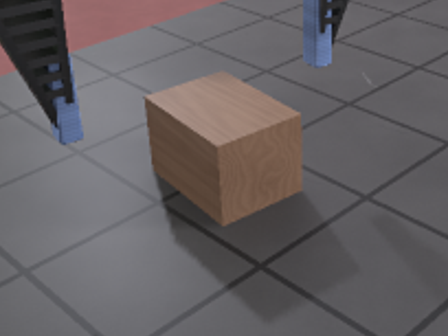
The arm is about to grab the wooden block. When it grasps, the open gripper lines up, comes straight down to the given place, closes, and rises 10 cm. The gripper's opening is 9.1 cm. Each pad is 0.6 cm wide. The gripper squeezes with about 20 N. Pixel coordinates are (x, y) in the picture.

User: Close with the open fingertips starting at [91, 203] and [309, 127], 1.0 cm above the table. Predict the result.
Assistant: It's held firmly, and lifts cleanly.
